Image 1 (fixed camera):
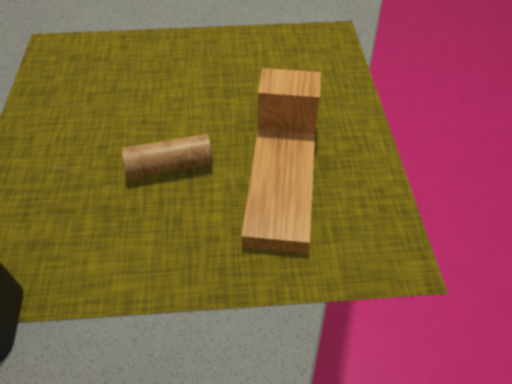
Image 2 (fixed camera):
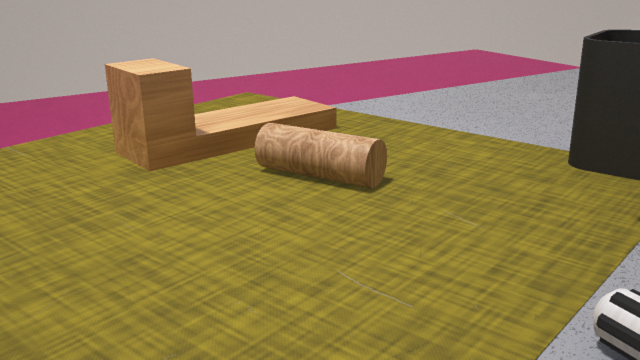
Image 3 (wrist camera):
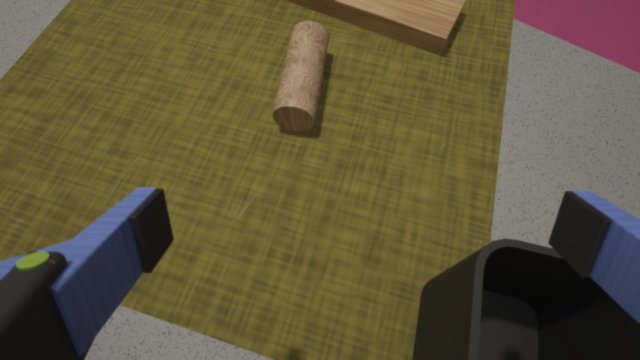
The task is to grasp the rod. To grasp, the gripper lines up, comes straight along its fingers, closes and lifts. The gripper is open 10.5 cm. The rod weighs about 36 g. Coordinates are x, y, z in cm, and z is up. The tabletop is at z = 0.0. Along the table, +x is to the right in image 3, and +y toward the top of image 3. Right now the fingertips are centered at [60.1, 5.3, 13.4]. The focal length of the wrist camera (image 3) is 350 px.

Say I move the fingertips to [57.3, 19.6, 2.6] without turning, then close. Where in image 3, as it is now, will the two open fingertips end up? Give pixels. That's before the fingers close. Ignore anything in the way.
[226, 78] and [371, 78]

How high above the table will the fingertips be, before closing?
2.6 cm

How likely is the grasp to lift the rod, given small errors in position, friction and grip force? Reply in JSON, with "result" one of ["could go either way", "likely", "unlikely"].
{"result": "could go either way"}
